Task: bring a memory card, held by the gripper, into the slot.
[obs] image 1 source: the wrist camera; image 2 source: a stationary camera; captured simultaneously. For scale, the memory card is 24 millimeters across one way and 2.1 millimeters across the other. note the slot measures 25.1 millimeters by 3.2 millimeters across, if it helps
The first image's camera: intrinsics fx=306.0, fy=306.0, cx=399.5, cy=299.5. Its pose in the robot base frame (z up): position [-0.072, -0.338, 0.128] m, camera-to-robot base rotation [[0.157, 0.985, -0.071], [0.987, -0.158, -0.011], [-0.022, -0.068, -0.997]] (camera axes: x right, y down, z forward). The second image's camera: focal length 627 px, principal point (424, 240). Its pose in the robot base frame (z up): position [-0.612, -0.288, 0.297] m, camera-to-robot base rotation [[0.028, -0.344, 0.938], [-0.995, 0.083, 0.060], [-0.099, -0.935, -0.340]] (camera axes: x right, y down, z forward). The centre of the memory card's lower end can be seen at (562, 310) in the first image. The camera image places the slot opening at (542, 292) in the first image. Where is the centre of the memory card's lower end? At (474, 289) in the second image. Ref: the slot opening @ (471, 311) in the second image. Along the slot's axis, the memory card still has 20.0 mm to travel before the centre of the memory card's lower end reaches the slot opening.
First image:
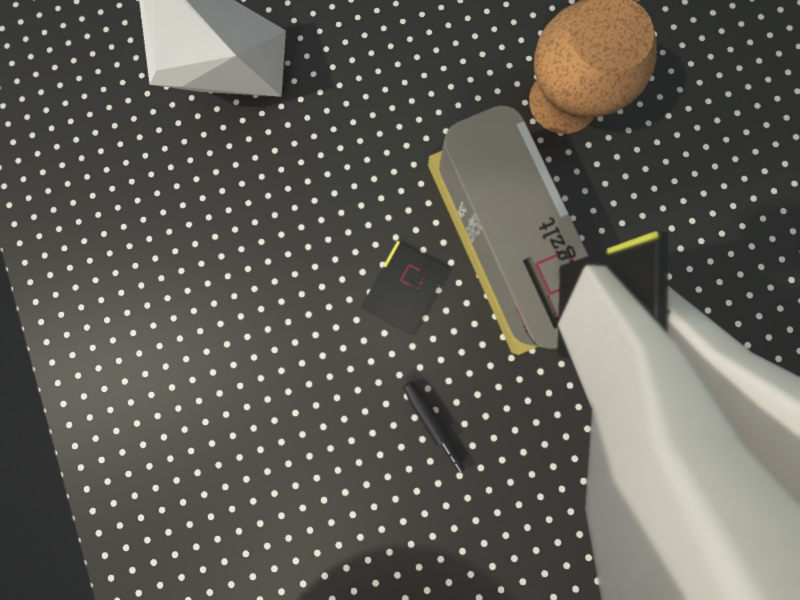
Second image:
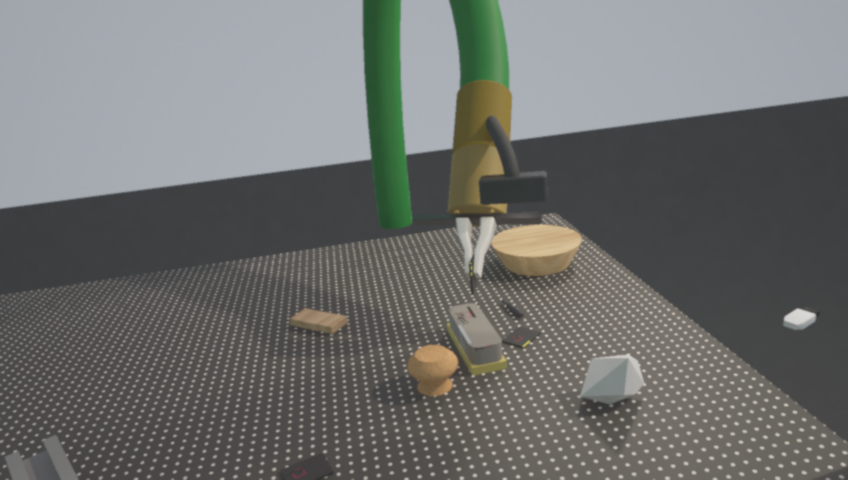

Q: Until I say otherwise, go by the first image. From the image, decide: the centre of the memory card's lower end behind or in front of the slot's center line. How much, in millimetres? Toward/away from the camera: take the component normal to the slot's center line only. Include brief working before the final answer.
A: The first image: leading end at (562, 310), slot at (542, 292)
The second image: leading end at (474, 289), slot at (471, 311)
Let g be the gap along the axis, d the offset away from the first image's camera, and s the offset downward in the first image
s ≈ 6.2 mm
In the first image it looks 3.6 mm out along the axis: 0.41 g + 0.91 d - 0.06 s = 3.6
In the second image it looks 20.6 mm out along the axis: 0.89 g + 0.45 s = 20.6
Solving: g = 20.0 mm, d = -4.7 mm
Final answer: In front, 4.7 mm

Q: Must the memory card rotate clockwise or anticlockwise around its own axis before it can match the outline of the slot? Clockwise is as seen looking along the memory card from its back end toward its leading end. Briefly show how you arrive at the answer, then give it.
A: Across its leading end, its midline runs from (560, 355) to (563, 266)
Matched to the slot, that would run from (581, 352) to (543, 269)
So it's rolled about 27° clockwise
Final answer: Anticlockwise
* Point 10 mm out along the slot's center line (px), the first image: (557, 289)
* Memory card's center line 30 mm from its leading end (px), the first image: (652, 304)
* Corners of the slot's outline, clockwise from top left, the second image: (466, 306), (469, 306), (476, 317), (473, 317)
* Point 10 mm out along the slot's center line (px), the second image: (470, 302)
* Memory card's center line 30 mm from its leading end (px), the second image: (472, 260)
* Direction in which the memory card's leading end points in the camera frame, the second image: [0.10, 0.93, 0.34]
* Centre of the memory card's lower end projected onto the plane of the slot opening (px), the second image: (476, 308)
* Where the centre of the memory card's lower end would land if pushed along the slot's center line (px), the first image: (531, 312)
